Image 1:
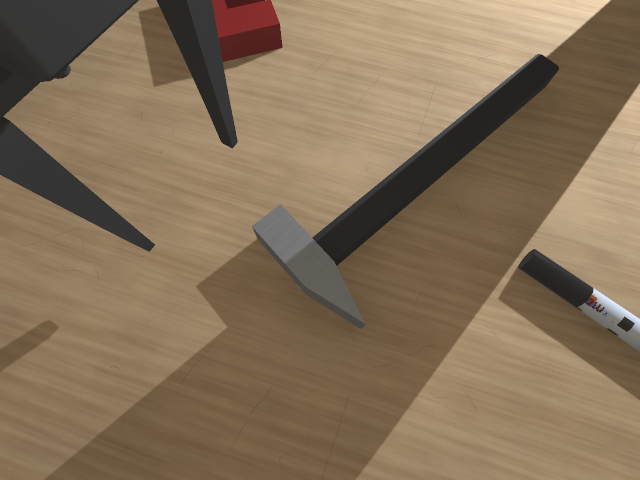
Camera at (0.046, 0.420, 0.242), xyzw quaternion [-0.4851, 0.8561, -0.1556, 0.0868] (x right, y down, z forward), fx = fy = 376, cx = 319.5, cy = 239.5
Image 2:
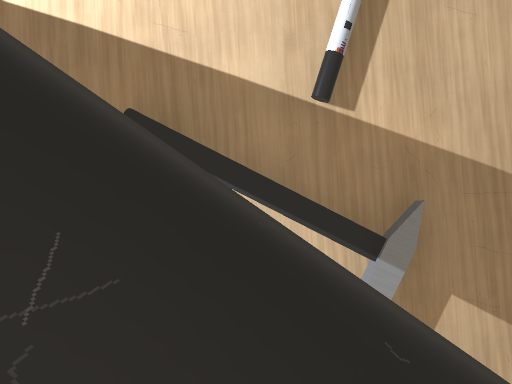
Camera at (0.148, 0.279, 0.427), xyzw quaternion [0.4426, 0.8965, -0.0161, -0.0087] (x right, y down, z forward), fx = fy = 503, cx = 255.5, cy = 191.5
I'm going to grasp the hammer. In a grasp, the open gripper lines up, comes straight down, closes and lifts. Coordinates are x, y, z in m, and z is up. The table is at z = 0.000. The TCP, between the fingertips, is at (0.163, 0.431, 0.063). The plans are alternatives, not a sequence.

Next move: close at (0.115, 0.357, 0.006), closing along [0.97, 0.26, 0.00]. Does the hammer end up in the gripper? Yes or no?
Yes

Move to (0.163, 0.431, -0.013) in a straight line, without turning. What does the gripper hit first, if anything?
The table

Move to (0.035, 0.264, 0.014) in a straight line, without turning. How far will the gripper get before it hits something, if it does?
All the way

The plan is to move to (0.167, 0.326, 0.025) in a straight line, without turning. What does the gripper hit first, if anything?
Nothing
